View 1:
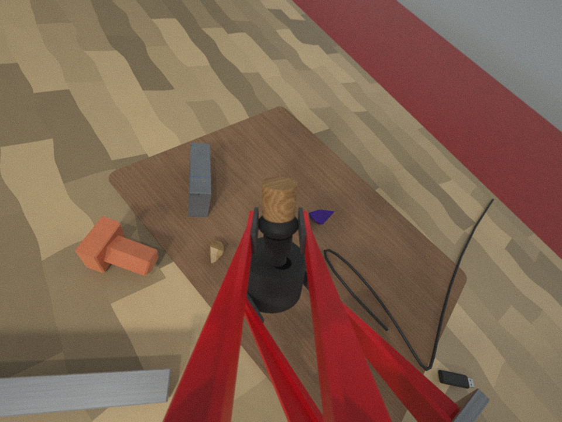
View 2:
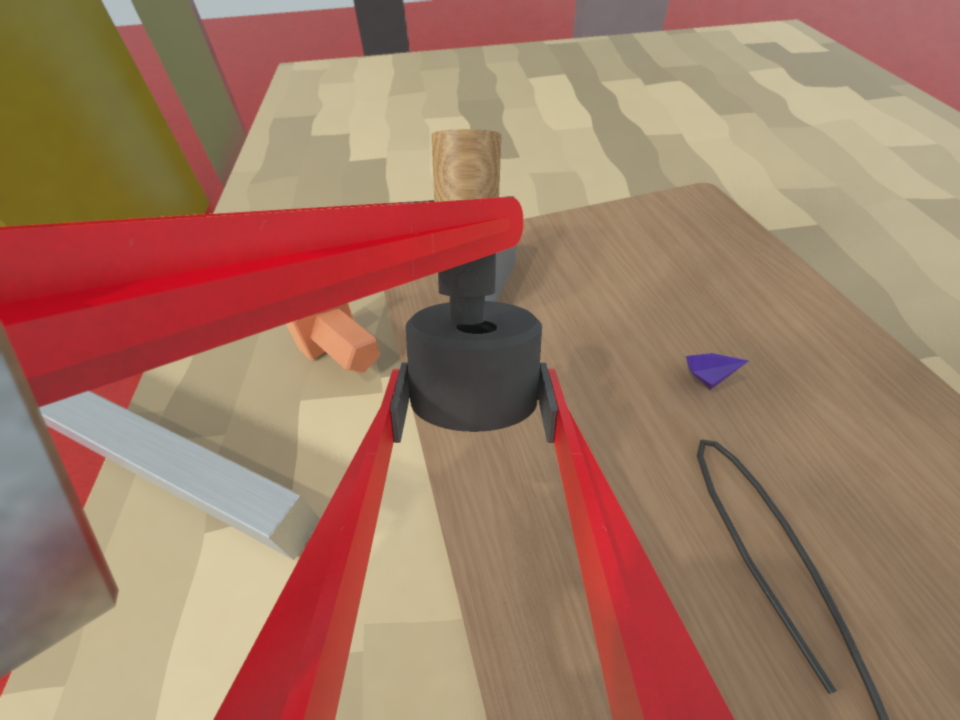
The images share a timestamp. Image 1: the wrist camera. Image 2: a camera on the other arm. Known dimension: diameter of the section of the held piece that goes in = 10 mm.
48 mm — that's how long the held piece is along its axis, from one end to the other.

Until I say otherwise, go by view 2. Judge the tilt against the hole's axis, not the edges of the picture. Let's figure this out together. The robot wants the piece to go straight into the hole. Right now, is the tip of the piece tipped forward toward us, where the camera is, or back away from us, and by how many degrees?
Forward toward us, 5.8 degrees.

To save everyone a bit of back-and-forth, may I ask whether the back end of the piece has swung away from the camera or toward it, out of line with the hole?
Away

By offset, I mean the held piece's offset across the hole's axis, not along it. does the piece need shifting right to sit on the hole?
yes

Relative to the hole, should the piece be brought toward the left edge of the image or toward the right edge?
It should be brought toward the right edge.

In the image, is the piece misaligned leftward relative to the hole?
Yes
